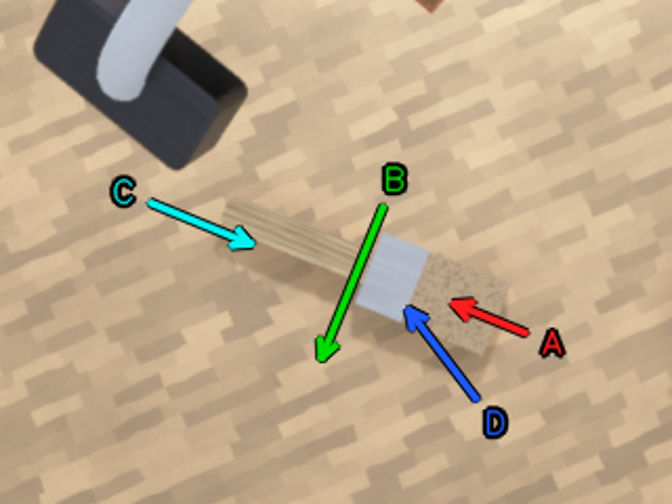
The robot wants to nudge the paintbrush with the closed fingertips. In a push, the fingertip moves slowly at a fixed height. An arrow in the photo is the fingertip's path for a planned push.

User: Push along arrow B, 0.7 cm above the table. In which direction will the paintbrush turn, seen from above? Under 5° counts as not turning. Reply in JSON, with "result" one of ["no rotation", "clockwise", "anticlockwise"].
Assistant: {"result": "anticlockwise"}

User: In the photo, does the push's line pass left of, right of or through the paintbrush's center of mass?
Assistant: Left of it

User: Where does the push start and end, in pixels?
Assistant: From (383, 207) to (321, 358)
